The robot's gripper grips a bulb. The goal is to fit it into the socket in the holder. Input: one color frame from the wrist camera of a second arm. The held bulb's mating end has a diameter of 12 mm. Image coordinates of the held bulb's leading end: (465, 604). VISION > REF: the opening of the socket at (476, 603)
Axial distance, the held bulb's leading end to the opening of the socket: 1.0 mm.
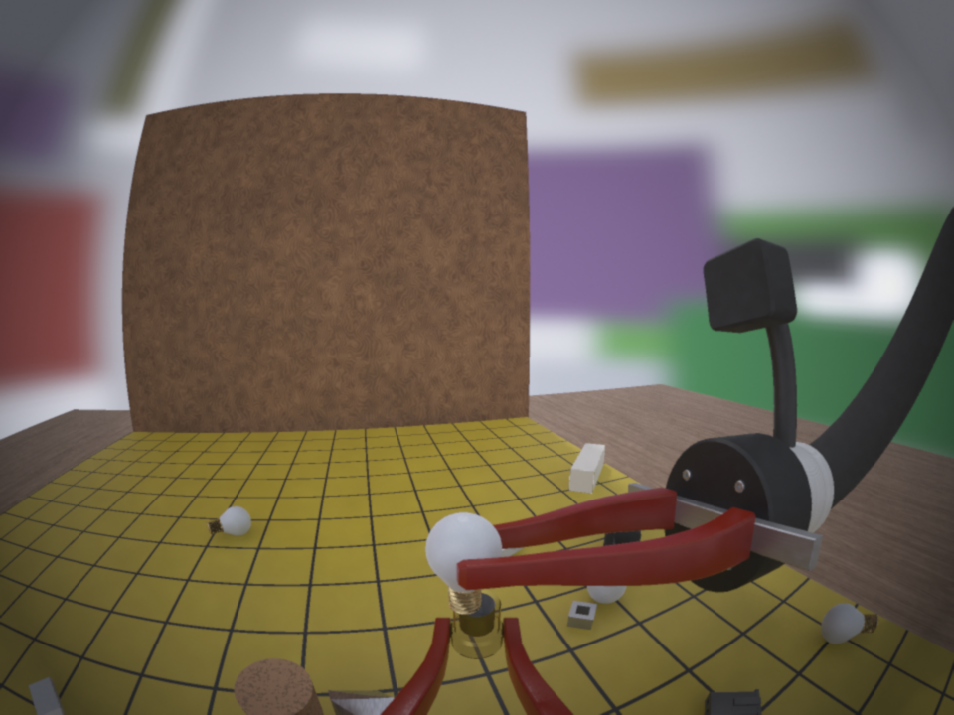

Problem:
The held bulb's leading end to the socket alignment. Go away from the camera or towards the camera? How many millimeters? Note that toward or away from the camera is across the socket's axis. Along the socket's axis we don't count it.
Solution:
Away, 1.0 mm
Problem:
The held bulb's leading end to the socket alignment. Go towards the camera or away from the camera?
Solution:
Away
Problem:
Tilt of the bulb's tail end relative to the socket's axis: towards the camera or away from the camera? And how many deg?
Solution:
0°
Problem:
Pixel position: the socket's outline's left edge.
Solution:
(458, 604)
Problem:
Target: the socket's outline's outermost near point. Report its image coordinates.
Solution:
(477, 616)
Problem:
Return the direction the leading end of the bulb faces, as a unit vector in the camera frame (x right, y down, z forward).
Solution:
[0.00, 0.99, 0.16]
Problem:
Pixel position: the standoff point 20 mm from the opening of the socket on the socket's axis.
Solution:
(476, 565)
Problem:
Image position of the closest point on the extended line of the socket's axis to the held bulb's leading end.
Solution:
(476, 602)
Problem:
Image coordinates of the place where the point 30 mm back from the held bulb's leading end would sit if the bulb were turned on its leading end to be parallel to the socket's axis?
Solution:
(463, 542)
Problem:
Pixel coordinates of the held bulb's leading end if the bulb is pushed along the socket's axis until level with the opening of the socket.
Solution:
(465, 605)
